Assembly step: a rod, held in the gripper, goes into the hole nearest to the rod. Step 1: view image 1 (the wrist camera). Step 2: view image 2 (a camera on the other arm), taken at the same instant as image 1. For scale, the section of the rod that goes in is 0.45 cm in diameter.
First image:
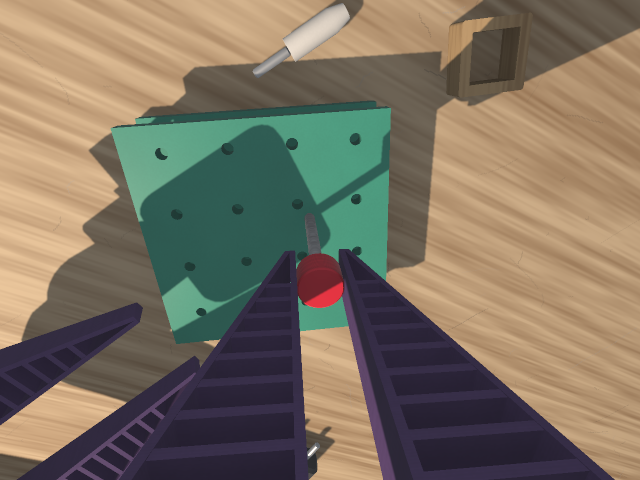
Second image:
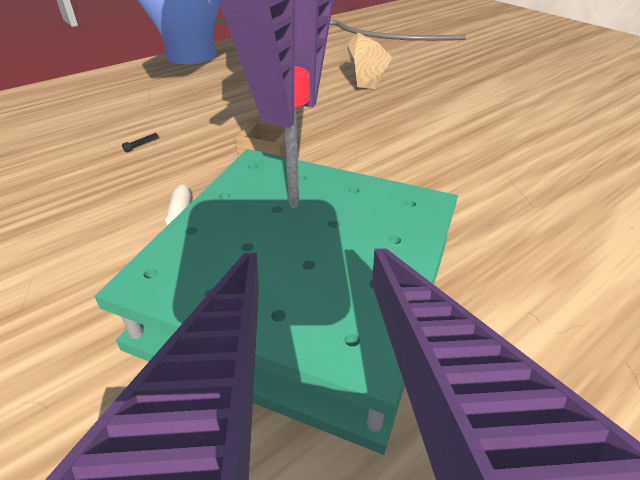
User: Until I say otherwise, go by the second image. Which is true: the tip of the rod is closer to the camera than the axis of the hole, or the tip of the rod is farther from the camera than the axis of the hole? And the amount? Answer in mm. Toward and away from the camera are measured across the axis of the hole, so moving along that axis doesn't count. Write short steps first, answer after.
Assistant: The second image: tip at (294, 206), hole at (277, 209)
The first image: tip at (309, 215), hole at (297, 204)
Let g be the gap along the axis, d the offset away from the second image's camera, and s the offset to the right in the second image
s ≈ 7.4 mm
In the second image it looks 0.9 mm out along the axis: 0.79 g + 0.61 d - 0.01 s = 0.9
In the first image it looks 4.7 mm across the axis (right is positive): 0.89 d + 0.46 s = 4.7
Solving: g = 0.1 mm, d = 1.5 mm
=> 1.5 mm farther
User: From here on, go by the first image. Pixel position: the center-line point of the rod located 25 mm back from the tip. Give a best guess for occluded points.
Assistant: (313, 240)
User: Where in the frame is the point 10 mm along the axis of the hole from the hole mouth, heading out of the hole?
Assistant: (298, 212)
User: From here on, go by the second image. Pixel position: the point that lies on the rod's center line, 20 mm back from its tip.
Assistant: (292, 166)
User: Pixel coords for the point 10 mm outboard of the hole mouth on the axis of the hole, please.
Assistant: (275, 190)
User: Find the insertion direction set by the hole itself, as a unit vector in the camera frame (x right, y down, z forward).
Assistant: [0.00, 0.75, 0.66]
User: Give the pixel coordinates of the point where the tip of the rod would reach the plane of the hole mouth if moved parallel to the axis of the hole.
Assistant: (294, 206)
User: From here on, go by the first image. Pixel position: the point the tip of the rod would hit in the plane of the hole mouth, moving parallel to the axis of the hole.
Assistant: (309, 215)
